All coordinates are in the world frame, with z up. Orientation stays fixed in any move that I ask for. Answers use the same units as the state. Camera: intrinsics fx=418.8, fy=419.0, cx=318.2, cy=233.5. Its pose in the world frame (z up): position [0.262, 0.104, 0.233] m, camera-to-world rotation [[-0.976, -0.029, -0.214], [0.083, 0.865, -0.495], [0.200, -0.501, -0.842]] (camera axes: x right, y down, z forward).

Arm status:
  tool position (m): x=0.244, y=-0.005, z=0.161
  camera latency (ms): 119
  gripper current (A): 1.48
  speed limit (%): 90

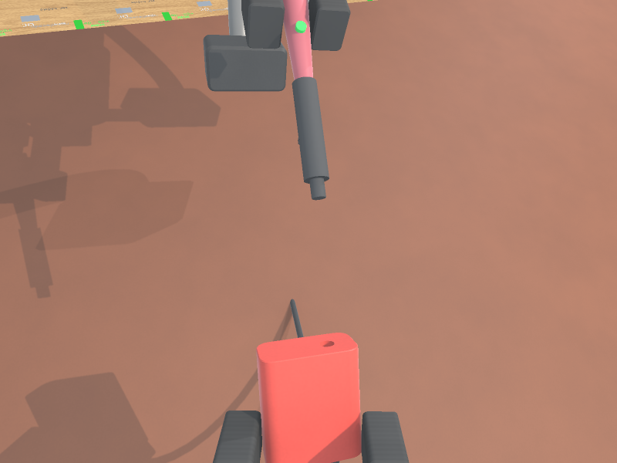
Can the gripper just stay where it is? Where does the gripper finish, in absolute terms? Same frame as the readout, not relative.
x=0.244, y=-0.005, z=0.161

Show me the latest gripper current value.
1.48 A

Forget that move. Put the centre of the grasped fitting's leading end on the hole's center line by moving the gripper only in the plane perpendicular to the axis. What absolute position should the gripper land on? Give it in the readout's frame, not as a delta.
x=0.244, y=-0.004, z=0.162
